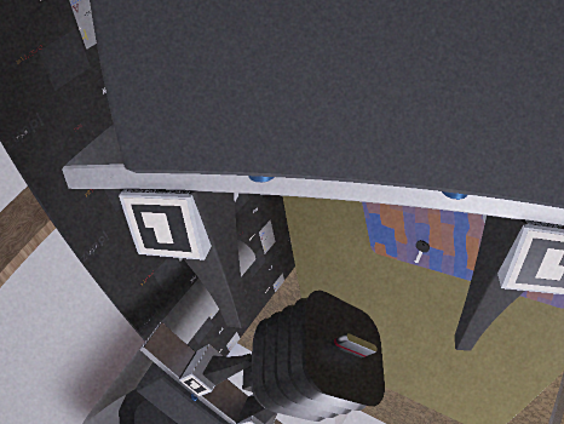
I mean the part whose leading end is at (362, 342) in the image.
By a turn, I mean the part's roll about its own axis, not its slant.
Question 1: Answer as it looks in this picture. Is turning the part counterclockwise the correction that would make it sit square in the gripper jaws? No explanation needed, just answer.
no
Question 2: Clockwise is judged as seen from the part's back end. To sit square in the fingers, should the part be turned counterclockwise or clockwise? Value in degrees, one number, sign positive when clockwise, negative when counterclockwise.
-24
